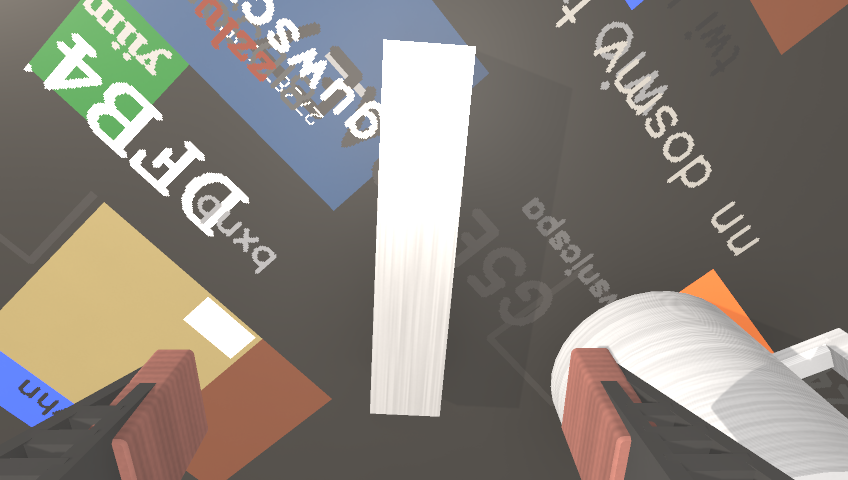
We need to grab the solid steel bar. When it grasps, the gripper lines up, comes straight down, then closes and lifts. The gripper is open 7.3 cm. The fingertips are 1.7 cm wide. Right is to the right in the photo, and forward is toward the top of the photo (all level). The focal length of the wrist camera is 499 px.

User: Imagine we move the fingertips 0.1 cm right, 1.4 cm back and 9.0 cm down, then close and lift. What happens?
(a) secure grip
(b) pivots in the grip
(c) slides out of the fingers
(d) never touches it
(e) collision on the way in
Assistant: a

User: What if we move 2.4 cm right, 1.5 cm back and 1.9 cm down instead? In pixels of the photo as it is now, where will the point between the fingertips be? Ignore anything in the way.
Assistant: (487, 389)

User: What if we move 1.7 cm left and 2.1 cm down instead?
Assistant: (320, 334)

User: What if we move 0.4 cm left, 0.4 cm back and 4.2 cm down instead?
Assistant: (380, 306)

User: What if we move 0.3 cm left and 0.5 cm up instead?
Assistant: (369, 407)

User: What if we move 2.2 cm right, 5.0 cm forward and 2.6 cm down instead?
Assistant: (486, 122)
